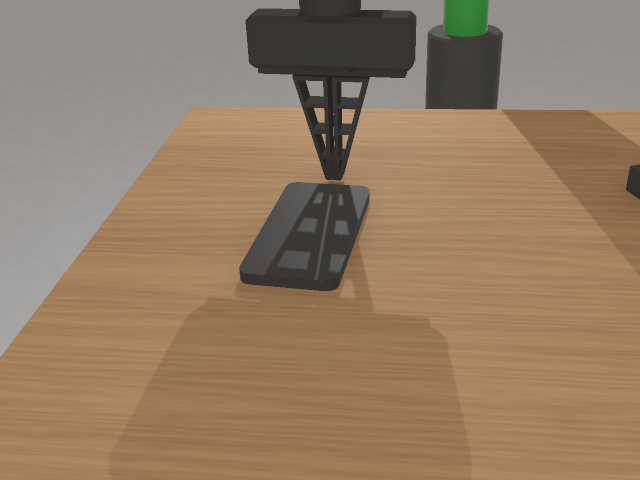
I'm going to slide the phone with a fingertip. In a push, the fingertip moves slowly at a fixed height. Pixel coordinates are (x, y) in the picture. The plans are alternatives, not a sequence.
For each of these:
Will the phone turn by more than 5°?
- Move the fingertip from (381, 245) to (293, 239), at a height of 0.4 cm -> Yes.
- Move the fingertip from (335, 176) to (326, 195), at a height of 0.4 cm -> No.
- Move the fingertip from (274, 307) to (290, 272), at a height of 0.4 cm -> No.
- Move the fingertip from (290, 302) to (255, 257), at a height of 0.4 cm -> Yes.
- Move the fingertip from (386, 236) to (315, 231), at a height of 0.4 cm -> No.
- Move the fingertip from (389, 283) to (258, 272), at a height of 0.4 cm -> Yes.
